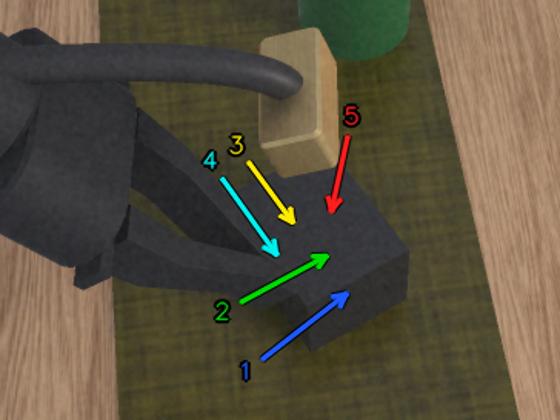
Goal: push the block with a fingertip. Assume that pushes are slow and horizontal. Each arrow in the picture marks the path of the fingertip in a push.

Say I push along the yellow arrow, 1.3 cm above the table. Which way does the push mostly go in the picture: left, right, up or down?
down

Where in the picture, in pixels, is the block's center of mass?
(319, 248)

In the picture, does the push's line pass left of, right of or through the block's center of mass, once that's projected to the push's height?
Through it

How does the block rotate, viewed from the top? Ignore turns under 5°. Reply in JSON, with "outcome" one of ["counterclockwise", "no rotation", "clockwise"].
{"outcome": "no rotation"}
